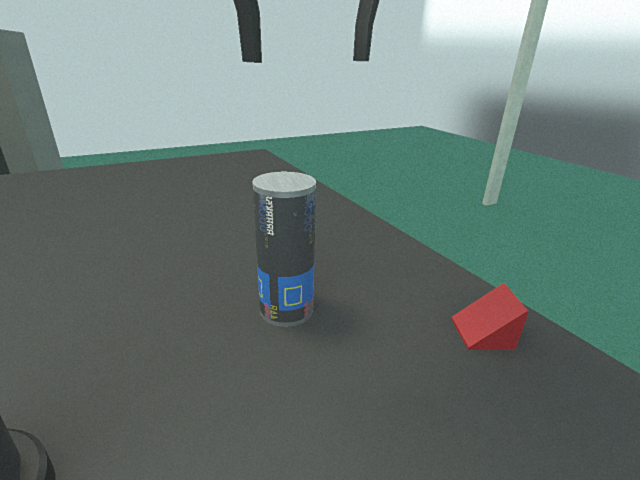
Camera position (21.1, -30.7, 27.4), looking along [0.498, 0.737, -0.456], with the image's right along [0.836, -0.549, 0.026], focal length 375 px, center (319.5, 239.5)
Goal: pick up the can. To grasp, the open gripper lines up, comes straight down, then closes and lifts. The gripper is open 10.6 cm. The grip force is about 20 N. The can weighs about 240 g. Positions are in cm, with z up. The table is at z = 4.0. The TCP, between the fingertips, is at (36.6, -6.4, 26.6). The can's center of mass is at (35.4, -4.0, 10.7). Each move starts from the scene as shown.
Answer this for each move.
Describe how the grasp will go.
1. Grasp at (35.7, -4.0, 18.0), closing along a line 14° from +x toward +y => The fingers miss it, and close on air.
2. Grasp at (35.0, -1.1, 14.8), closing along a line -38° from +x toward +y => A finger catches its edge, and pushes it aside.
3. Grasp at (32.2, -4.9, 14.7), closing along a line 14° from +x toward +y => A finger hits the can on the way in.
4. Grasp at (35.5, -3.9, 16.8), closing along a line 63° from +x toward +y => It's held firmly, and lifts cleanly.
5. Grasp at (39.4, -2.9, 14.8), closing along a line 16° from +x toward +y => A finger hits the can on the way in.
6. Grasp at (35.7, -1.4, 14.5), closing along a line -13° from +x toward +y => A finger catches its edge, and pushes it aside.
